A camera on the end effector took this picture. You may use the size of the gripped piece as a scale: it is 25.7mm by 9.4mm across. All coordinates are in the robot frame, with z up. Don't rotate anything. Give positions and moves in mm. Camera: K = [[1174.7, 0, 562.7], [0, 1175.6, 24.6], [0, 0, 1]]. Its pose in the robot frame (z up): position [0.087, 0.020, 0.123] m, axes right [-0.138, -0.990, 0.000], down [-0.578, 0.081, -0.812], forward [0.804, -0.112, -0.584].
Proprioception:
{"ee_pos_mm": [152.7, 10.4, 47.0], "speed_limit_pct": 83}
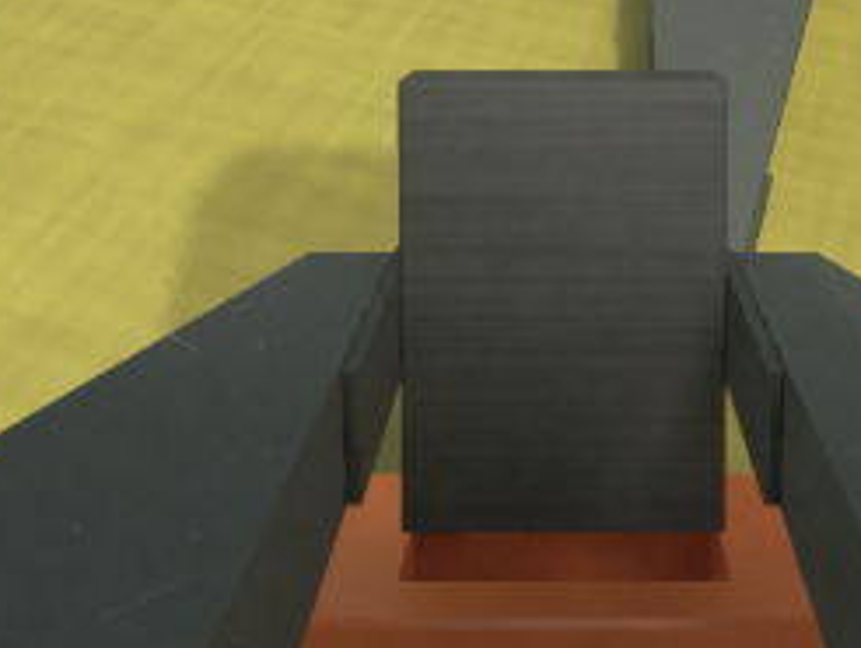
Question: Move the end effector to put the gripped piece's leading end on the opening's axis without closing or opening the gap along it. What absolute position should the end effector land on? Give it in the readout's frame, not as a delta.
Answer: [153.0, 10.3, 46.8]
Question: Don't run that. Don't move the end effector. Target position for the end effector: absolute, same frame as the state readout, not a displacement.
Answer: [152.7, 10.4, 47.0]
